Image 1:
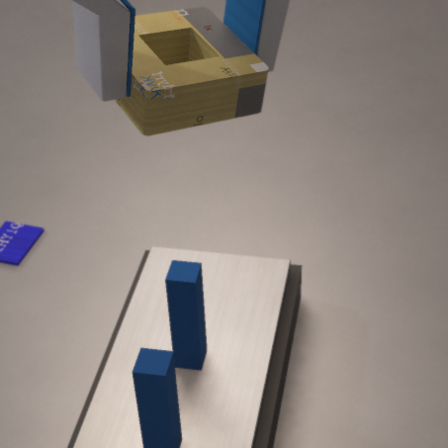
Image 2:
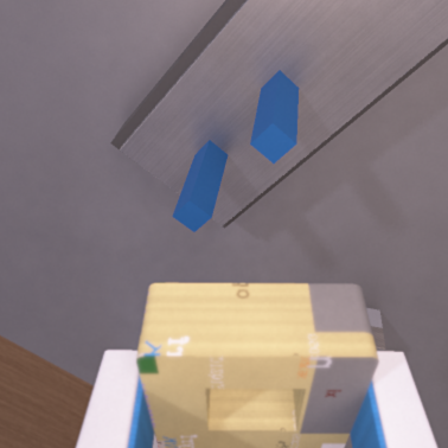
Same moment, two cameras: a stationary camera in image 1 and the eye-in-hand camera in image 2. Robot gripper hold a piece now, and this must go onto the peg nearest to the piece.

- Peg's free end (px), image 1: x=183, y=271
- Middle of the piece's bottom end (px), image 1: x=174, y=89
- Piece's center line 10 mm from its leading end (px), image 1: x=177, y=63
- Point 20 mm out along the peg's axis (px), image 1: x=180, y=232
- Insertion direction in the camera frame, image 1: [0.00, 0.76, 0.66]
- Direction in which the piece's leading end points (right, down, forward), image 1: [-0.16, 0.74, 0.66]
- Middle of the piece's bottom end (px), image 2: x=252, y=341
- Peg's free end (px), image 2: x=273, y=144
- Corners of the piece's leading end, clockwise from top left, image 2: x=147, y=281, x=363, y=282, x=332, y=386, x=166, y=385
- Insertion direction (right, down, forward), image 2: [0.12, -0.60, 0.79]
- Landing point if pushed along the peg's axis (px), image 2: x=273, y=155
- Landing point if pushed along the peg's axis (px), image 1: x=189, y=277
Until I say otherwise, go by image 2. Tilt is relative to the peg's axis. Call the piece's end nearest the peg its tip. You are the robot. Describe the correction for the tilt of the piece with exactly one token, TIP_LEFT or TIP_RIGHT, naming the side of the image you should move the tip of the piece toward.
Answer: TIP_RIGHT
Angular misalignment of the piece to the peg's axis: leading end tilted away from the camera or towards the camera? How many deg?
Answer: 5.2 deg towards
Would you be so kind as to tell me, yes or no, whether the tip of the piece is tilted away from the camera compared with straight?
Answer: No
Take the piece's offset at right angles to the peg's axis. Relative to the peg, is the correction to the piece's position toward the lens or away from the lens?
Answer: Toward the lens
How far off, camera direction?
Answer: 5 mm too far from the camera.
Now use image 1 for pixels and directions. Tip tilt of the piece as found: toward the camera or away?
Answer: As found, the tip is tilted 2.1° away from the camera.
